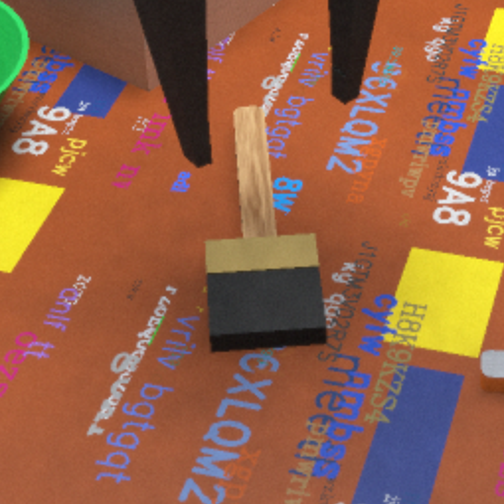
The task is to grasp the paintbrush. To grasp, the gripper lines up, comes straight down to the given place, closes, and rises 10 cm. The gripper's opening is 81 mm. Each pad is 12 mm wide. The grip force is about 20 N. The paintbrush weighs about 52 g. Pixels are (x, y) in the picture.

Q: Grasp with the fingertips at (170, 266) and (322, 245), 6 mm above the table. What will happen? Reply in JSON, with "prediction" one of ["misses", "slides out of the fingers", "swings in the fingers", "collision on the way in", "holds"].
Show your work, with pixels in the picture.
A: Way in: clear.
The fingers overlap it by 7 mm from their tips.
Width at the pads: 59 mm
Once gripped, the pads press on it head-on.
Weight: about 52 g
Center of mass: (260, 246), 5 mm horizontally from the middle of where it's gripped
The pads can hold that.
Answer: {"prediction": "holds"}
